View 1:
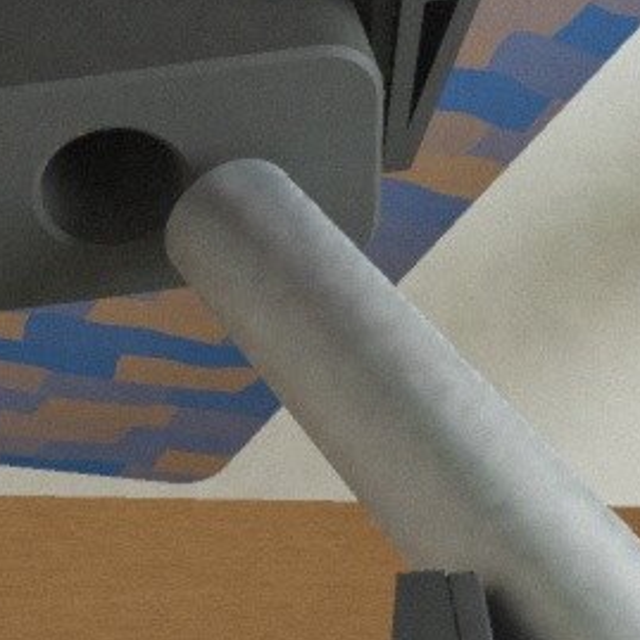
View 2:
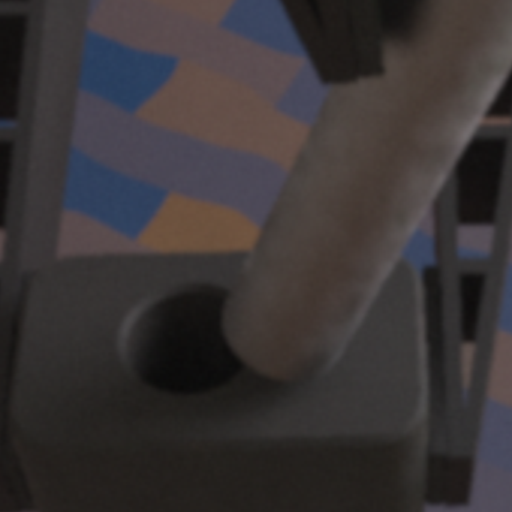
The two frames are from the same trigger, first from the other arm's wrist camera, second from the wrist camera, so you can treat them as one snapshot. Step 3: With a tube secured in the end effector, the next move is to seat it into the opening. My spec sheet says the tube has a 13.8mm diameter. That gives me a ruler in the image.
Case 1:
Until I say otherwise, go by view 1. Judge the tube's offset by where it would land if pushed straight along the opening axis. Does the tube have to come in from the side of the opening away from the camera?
Yes

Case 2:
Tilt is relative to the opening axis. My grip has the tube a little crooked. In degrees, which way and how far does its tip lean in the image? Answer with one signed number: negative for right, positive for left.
21°

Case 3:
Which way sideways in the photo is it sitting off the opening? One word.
right
